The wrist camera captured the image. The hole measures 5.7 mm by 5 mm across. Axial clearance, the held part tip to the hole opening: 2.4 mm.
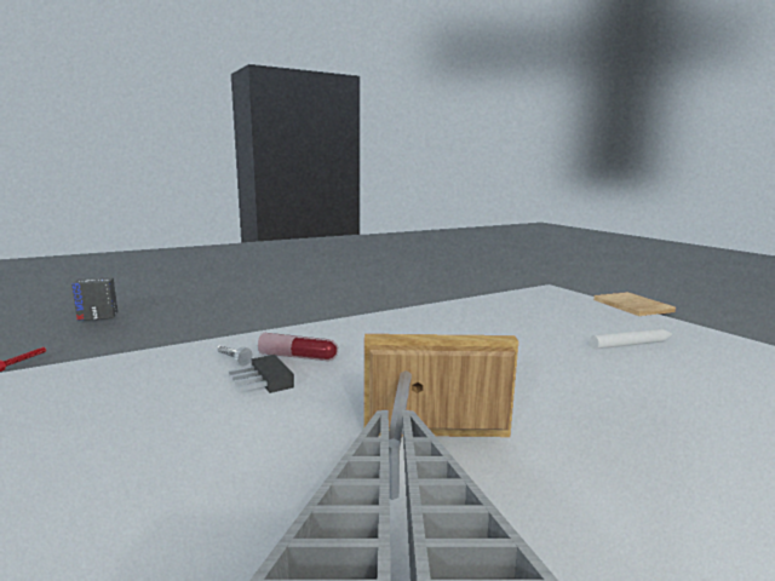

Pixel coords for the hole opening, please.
(417, 387)
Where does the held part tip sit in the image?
(405, 375)
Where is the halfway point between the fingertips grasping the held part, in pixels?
(395, 417)
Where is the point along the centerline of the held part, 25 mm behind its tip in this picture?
(400, 405)
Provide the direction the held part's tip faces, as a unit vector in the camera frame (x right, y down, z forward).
[0.12, -0.32, 0.94]
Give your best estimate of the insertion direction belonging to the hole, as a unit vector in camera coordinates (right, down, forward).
[0.00, -0.26, 0.97]
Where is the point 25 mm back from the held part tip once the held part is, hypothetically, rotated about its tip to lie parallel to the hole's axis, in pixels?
(408, 402)
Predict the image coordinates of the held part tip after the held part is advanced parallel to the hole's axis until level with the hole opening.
(405, 373)
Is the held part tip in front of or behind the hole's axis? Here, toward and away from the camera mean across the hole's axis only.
In front
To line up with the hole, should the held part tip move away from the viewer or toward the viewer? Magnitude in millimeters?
8 mm away
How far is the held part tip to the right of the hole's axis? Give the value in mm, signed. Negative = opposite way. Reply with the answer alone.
-4
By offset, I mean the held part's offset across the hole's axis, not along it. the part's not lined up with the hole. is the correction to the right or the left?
to the right
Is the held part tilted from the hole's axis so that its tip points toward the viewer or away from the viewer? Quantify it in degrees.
3 degrees toward
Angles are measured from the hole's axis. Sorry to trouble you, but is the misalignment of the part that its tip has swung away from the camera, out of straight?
No
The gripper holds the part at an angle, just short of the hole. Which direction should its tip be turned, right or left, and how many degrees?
Left, 7 degrees
